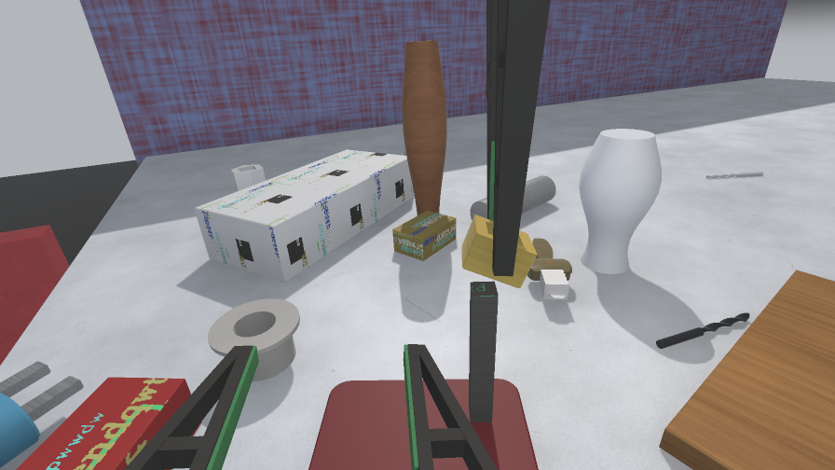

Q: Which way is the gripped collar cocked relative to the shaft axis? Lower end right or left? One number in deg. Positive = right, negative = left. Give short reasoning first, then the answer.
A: Lower end at [489, 266]
10 mm back along its center line: [502, 236]
If it were straight, that would be at [490, 235]
The difference has a component of 12.5 px right
At about 3.59 px/mm, that's 12.5 / 3.59 = 3.5 mm
Its top leans asin(3.5 / 10) = 20° that way, so its lower end points left
So: -20
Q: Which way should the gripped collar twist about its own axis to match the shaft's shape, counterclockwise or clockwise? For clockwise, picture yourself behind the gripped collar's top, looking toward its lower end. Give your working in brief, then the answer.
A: Across its lower end, its midline runs from [461, 256] to [516, 276]
Matched to the shaft, that would run from [461, 257] to [516, 274]
So it's rolled about 5° clockwise
So: Counterclockwise
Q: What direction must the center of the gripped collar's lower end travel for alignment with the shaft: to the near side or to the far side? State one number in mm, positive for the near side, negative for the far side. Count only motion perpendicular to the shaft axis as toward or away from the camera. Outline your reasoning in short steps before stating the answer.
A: Lower end at [489, 266], shaft at [483, 288]
Gap along the axis ≈ 6.3 mm
Pushed straight on, it lands at [488, 284]
Its miss has a component of 4.3 px to the far side
Scale that way ≈ 1.84 px/mm
Offset = 4.3 / 1.84 = 2.3 mm
So: 2.3
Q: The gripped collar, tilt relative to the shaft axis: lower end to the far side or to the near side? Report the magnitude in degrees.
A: 8° to the near side
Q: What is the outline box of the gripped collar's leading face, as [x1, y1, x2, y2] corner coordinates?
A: [461, 245, 520, 289]
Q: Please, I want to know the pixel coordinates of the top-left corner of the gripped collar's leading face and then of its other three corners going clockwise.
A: [461, 245], [513, 264], [520, 289], [461, 268]
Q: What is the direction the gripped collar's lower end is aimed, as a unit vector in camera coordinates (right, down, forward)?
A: [-0.32, 0.88, 0.35]
